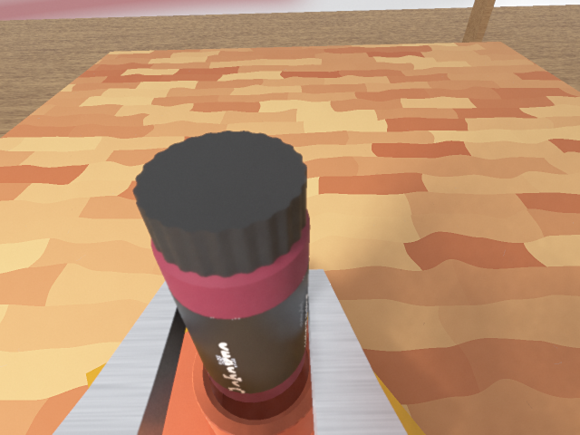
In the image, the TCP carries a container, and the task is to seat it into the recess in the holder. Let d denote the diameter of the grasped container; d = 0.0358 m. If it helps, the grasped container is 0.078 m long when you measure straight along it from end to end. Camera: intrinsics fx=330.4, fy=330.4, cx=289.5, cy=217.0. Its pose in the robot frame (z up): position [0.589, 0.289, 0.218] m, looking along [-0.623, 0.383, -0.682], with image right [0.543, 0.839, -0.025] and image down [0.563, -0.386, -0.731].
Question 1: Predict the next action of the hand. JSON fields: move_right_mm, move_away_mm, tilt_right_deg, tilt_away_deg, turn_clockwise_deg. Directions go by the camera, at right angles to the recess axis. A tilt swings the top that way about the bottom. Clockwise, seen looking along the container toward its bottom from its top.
{"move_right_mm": 0.1, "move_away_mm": -0.3, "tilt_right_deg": 0, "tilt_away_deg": 0, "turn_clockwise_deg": 0}

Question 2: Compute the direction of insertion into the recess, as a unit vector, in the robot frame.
[0.00, 0.00, -1.00]

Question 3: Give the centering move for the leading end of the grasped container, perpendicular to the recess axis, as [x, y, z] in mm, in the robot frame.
[0.3, 0.0, 0.0]

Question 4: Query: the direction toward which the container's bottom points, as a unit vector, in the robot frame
[0.00, -0.01, -1.00]
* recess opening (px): [258, 361]
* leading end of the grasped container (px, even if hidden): [256, 350]
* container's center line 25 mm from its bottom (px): [249, 313]
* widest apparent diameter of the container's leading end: 91 px
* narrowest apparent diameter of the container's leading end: 83 px
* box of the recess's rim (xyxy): [208, 316, 309, 418]
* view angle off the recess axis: 24.2 degrees
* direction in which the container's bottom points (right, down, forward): [0.02, 0.73, 0.68]
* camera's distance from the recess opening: 13.7 cm
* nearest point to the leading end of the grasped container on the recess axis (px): [256, 351]
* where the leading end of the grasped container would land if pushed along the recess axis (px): [258, 360]
